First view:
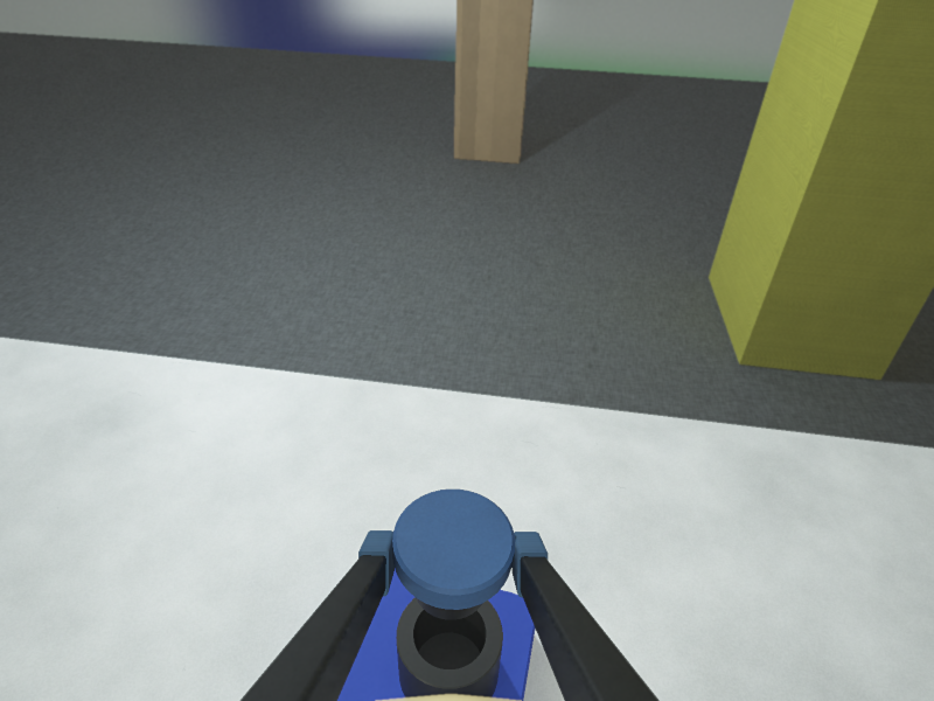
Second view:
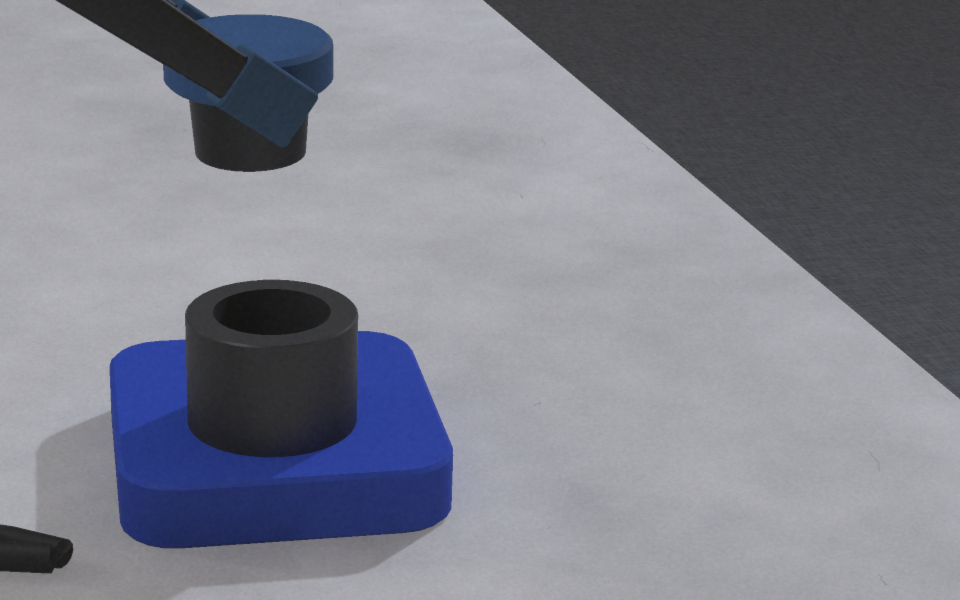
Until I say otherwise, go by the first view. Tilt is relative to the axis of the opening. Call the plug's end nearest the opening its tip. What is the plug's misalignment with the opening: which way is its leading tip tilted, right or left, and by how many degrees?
Left, 2 degrees

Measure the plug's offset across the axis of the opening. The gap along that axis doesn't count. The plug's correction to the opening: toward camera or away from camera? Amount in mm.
Away from camera, 4 mm.

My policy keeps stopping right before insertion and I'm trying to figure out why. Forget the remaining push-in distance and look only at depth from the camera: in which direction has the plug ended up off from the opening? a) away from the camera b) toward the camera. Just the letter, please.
b
